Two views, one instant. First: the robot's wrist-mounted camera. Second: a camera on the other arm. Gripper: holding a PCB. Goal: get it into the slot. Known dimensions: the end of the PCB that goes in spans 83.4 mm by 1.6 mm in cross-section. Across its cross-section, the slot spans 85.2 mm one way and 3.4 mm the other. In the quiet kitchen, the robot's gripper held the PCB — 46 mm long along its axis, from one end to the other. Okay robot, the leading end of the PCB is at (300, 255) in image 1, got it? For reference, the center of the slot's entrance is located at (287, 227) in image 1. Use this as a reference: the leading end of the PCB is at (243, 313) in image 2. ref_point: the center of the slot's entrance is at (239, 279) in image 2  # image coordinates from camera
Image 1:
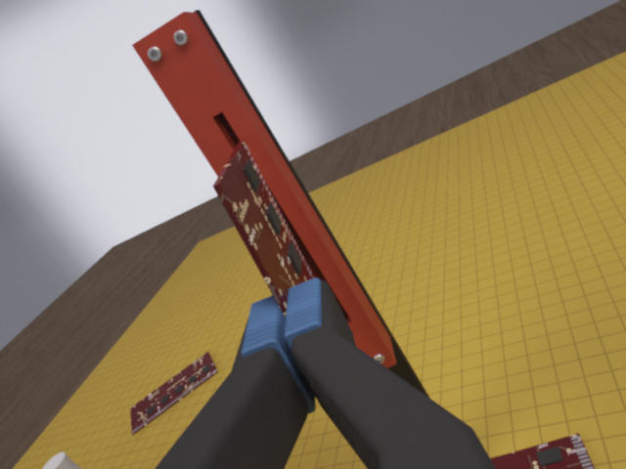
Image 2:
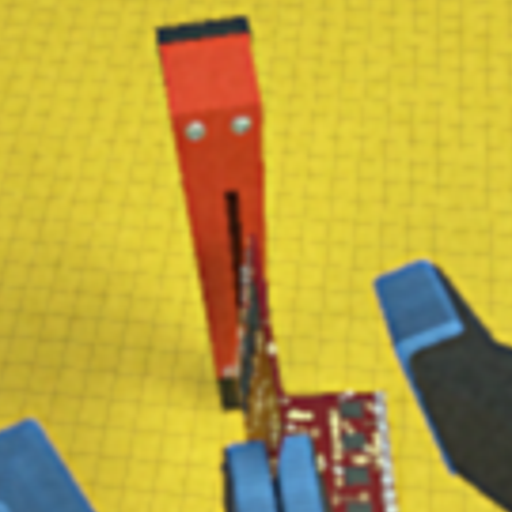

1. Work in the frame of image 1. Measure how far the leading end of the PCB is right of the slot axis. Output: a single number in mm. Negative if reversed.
+4.8
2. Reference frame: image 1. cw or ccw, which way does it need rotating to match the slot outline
ccw
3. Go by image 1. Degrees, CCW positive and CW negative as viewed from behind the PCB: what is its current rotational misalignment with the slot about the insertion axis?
-5°
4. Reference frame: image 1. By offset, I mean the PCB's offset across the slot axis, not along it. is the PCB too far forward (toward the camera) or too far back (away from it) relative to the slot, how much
too far back, 7.1 mm
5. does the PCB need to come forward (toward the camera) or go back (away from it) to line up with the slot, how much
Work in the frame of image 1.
forward, 7.1 mm
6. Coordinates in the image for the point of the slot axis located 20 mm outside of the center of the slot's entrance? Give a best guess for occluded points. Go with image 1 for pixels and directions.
(285, 251)
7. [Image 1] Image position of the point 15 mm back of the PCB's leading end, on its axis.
(299, 275)
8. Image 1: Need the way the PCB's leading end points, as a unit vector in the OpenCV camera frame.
[0.00, -0.38, 0.93]
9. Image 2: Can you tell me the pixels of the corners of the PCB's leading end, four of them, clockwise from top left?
(248, 237), (255, 236), (240, 370), (235, 370)
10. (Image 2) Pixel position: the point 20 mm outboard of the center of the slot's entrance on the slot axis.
(251, 347)
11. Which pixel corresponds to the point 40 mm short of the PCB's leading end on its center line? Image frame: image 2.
(267, 456)
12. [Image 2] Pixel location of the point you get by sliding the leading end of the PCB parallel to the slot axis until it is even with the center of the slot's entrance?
(240, 293)
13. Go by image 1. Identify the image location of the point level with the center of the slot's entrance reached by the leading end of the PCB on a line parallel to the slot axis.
(300, 248)
